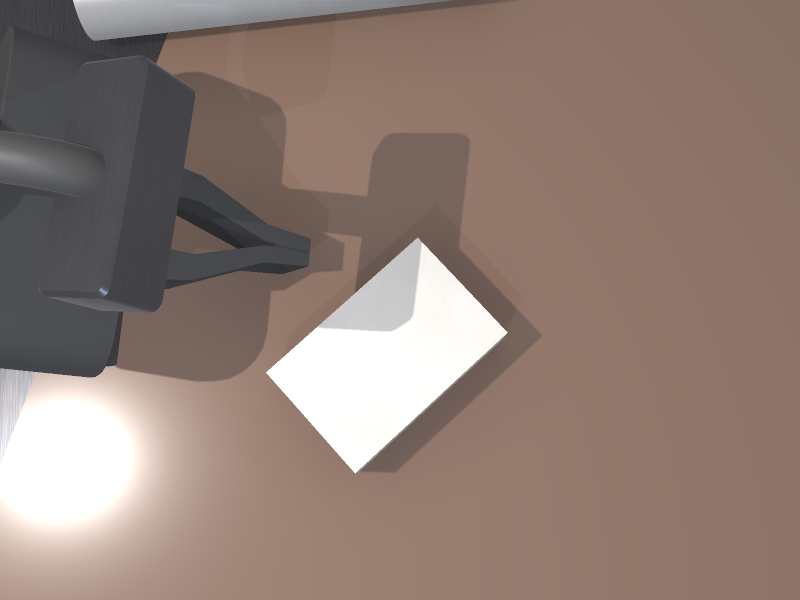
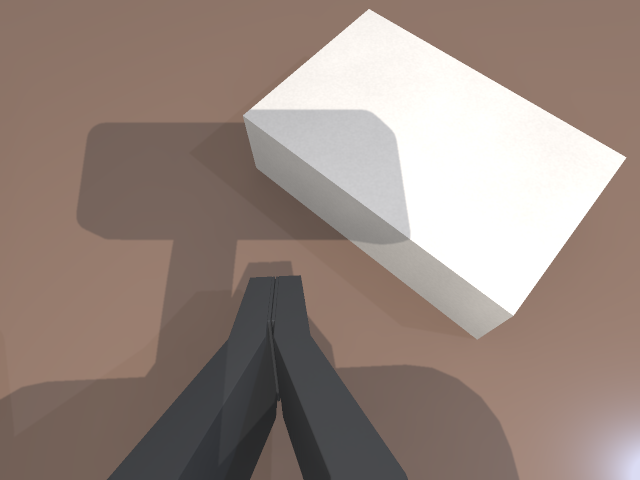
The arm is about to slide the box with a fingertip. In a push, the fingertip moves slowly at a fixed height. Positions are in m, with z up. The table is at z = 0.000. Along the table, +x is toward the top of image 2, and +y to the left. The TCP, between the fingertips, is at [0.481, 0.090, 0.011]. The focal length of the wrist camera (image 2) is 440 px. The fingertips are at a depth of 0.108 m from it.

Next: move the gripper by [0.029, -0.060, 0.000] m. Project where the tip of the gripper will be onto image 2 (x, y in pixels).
[507, 210]

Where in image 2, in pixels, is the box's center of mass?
[419, 163]

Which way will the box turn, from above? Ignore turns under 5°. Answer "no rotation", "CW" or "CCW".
CCW

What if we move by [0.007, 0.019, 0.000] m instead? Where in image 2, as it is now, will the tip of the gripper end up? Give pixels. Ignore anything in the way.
[203, 291]
